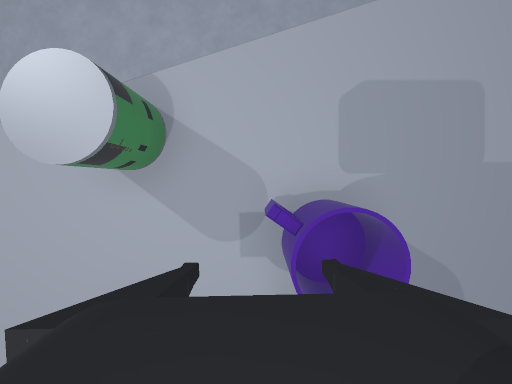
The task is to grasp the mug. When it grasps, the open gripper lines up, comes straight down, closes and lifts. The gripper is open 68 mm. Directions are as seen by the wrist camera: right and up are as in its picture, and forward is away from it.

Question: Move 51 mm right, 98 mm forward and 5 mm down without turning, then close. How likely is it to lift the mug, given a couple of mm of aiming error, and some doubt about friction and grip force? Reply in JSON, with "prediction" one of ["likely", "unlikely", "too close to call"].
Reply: {"prediction": "likely"}
